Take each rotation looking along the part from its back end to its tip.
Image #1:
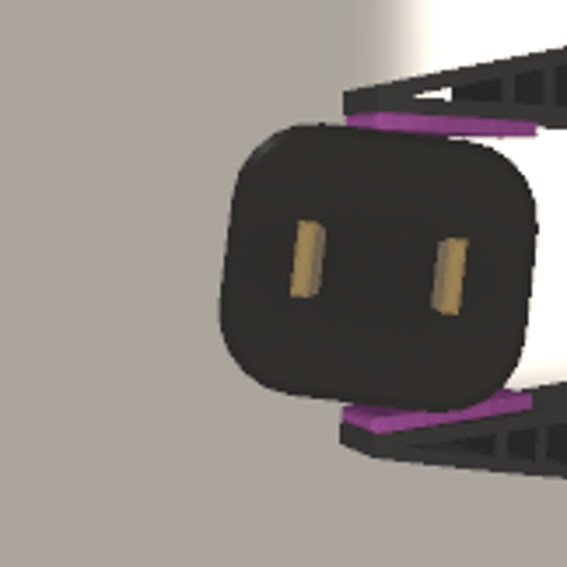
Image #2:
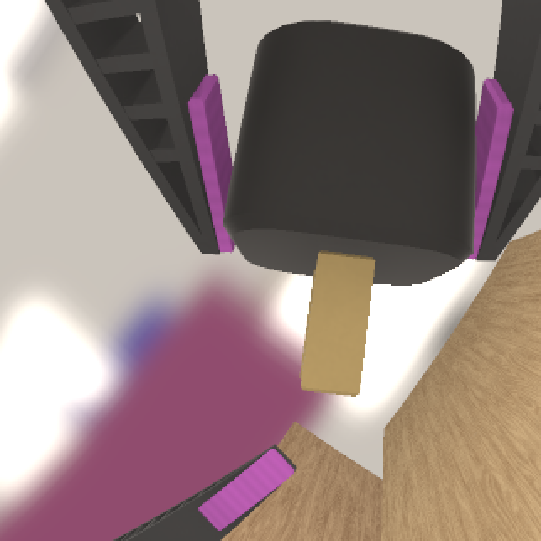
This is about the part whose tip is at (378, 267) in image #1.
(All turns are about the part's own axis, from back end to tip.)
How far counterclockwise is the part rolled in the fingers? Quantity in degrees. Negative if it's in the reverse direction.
+6
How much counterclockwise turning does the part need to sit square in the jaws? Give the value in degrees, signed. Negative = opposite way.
-6
